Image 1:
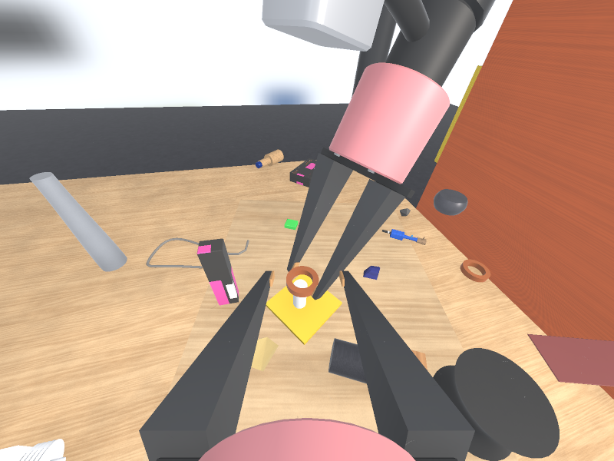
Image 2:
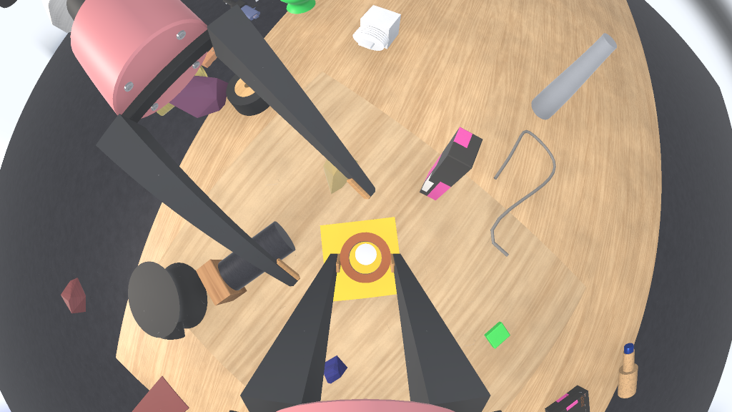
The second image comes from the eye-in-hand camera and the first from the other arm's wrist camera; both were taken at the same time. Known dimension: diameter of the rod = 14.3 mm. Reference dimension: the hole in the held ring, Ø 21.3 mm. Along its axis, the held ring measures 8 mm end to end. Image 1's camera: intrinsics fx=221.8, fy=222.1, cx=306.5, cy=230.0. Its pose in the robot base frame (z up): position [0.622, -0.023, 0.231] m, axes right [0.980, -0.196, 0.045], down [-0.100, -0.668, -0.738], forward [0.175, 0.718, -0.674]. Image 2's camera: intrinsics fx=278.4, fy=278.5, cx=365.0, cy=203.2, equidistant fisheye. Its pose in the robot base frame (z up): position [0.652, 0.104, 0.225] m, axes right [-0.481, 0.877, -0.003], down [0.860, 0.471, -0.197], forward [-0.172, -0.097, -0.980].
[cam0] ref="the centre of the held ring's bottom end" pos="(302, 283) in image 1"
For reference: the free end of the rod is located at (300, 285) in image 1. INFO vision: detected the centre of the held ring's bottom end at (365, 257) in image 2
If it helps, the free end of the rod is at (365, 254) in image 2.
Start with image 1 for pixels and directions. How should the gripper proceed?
It's lined up and straight, so guide it straight on.
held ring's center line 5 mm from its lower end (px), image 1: (302, 280)
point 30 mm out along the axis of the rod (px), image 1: (301, 266)
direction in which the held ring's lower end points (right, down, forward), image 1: [-0.04, 0.74, 0.67]
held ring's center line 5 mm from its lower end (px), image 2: (365, 257)
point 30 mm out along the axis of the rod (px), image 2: (365, 253)
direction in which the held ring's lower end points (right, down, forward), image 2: [0.00, 0.20, 0.98]
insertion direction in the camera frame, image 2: [0.00, 0.20, 0.98]
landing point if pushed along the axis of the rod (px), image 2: (365, 257)
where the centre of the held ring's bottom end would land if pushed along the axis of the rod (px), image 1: (302, 284)
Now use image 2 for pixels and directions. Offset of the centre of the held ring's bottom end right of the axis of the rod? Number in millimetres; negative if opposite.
-0.3
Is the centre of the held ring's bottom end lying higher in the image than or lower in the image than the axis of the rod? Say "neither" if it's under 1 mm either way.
lower
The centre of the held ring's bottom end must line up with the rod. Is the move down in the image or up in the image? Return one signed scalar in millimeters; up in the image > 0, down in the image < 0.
+2.3
